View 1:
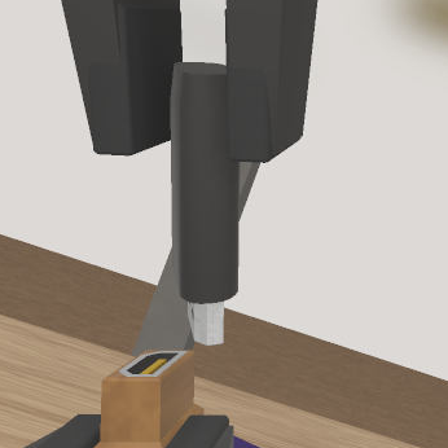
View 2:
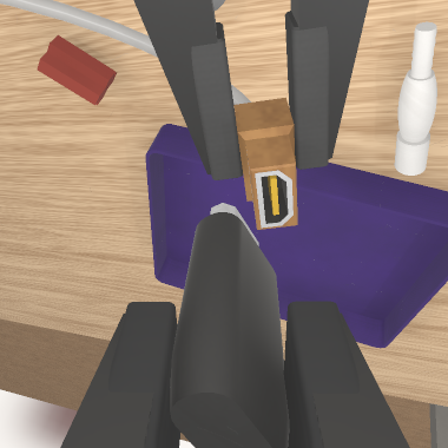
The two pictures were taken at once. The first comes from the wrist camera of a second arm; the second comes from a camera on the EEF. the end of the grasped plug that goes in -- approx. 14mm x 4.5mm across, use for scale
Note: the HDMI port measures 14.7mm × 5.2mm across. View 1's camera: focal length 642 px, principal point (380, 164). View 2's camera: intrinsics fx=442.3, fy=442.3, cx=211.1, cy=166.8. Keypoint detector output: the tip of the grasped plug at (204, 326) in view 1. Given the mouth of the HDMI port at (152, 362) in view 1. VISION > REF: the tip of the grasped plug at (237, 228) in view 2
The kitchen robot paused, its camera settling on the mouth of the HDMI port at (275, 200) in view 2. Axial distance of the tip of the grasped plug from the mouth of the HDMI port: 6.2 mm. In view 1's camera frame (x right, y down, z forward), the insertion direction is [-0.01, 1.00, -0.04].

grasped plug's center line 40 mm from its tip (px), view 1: (204, 101)
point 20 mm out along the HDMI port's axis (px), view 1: (154, 248)
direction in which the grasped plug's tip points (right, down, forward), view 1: [-0.07, 0.97, 0.24]
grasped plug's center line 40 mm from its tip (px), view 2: (231, 401)
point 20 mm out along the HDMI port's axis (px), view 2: (290, 277)
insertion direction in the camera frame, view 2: [-0.03, -0.65, 0.76]
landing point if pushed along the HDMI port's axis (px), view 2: (235, 207)
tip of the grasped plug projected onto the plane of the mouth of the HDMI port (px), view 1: (203, 362)

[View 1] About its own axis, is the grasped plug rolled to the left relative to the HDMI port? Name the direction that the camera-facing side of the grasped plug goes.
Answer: no

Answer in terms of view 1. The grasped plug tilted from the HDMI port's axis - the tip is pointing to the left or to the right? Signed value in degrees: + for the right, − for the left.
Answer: 1

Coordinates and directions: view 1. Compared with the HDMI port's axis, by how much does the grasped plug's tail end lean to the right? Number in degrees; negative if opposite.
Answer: -1

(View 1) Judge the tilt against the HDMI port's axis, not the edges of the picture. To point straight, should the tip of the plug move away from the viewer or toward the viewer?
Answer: toward

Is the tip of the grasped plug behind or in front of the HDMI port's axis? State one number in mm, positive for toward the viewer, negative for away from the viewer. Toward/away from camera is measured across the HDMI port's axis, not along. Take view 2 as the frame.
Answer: -0.5

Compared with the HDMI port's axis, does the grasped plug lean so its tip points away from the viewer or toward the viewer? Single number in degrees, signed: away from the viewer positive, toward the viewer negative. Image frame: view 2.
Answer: 16

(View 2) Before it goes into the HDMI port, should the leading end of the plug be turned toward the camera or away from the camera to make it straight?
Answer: toward

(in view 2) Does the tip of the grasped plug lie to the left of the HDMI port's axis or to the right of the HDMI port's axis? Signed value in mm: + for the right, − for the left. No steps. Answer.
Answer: -8.8

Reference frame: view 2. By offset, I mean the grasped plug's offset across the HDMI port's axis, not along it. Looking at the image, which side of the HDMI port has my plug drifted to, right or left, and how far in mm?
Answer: Left, 8.8 mm
